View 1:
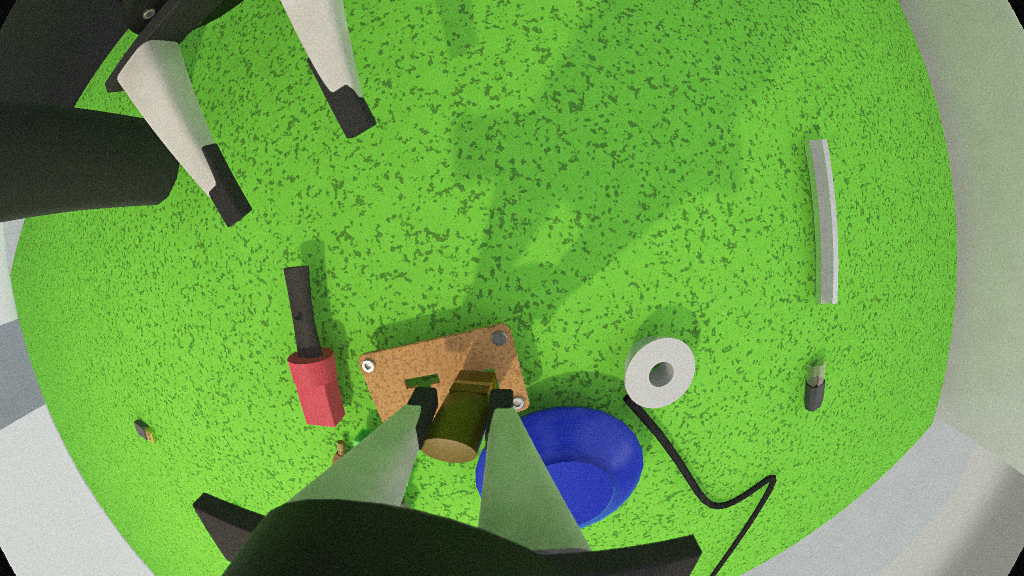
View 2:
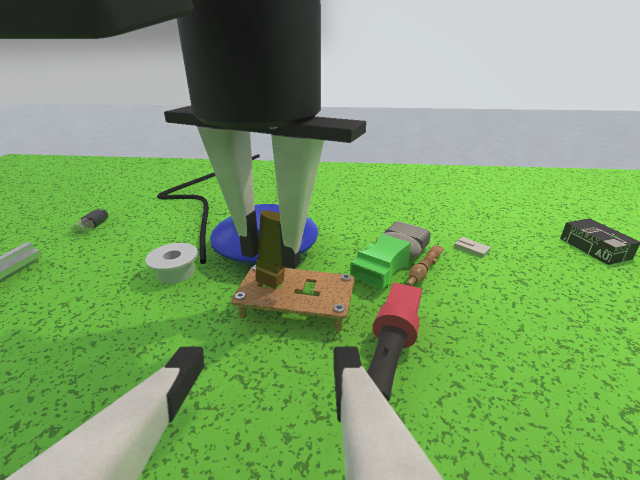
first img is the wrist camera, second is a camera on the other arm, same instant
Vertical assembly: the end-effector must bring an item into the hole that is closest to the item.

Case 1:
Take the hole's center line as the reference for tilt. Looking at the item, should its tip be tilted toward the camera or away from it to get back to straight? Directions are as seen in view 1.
away
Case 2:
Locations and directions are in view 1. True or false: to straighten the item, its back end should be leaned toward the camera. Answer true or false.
true
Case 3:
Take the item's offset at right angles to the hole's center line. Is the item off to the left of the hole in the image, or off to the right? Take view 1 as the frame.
It's off to the left.
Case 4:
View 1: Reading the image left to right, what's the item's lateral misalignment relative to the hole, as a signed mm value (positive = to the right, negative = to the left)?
-0.7 mm
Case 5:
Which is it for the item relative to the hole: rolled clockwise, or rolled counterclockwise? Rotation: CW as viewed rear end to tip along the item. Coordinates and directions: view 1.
Clockwise
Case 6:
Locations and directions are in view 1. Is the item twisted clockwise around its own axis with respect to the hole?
Yes
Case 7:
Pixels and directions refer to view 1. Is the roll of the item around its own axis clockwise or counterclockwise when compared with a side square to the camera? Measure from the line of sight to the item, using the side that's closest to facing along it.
Counterclockwise
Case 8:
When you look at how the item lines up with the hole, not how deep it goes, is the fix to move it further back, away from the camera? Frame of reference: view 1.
Yes
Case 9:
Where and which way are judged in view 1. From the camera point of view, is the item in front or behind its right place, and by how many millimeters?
In front, 1.8 mm
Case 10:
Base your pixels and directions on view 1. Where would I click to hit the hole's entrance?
x=479, y=382
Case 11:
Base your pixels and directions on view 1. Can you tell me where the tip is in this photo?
x=478, y=381
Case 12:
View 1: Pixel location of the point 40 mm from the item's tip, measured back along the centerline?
x=453, y=436
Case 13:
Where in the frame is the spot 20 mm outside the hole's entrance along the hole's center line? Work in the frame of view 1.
x=475, y=404
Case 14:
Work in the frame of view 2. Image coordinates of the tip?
x=269, y=281
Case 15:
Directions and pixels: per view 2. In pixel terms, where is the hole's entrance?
x=270, y=282
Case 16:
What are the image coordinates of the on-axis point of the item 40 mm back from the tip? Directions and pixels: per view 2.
x=274, y=228
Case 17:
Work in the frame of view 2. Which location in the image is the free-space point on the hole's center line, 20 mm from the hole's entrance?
x=268, y=257
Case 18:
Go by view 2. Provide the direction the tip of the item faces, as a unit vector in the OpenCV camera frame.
[-0.14, 0.86, 0.49]
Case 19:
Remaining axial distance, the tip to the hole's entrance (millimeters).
2.3 mm
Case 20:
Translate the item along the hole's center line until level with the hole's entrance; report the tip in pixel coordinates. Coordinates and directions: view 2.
x=269, y=284
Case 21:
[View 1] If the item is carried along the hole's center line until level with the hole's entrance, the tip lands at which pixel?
x=478, y=378
